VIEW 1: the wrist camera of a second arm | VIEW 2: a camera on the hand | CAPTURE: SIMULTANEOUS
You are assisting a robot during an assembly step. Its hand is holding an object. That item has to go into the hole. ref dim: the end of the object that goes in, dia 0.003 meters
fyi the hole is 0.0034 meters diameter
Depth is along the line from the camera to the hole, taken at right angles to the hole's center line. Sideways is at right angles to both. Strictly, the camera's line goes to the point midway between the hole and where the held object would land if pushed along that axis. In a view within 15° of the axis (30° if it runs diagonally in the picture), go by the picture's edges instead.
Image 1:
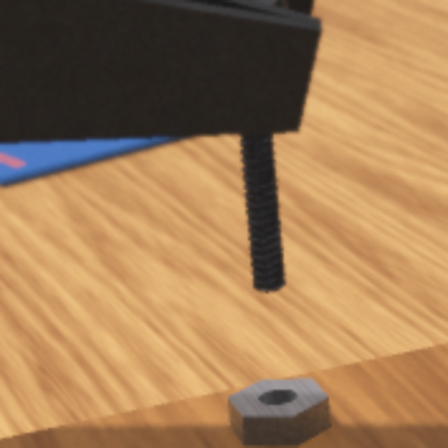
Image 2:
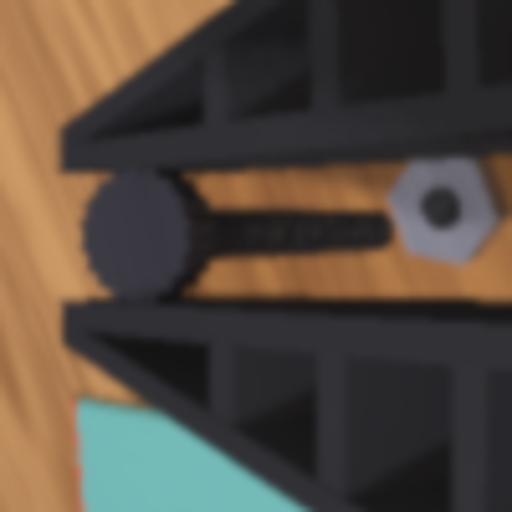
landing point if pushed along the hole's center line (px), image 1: (278, 397)
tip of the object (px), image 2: (377, 230)
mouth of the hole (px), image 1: (278, 397)
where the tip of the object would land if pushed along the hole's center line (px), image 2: (440, 205)
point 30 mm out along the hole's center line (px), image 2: (220, 294)
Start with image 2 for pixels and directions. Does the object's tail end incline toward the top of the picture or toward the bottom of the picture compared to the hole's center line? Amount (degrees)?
up, 9 deg
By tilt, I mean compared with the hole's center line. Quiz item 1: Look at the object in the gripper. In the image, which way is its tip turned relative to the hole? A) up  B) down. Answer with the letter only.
B
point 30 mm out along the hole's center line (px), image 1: (251, 67)
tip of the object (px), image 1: (269, 285)
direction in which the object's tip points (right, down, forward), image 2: [0.60, 0.04, 0.80]
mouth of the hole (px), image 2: (441, 208)
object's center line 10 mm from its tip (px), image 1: (260, 182)
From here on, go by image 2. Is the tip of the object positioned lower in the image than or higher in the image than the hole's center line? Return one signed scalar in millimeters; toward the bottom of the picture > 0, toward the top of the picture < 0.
0
